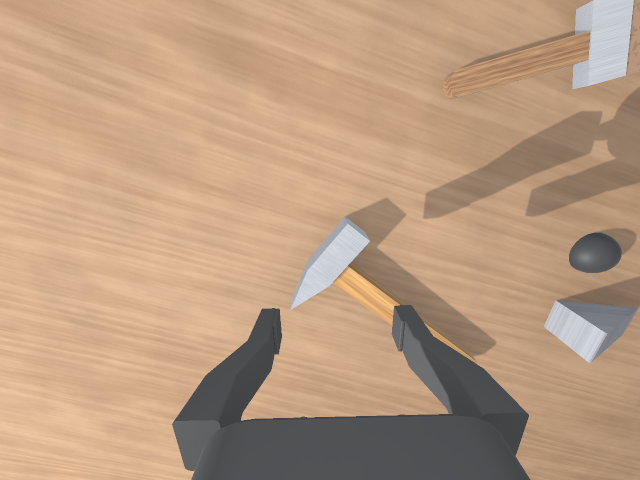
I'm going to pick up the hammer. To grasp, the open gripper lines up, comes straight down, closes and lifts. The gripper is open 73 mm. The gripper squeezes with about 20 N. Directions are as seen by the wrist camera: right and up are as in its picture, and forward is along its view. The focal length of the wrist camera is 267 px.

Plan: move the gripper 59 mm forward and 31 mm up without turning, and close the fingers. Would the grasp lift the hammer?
Yes

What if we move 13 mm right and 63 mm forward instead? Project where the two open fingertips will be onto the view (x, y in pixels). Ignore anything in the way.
(305, 300) and (387, 298)

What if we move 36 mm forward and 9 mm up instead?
(287, 296) and (380, 294)
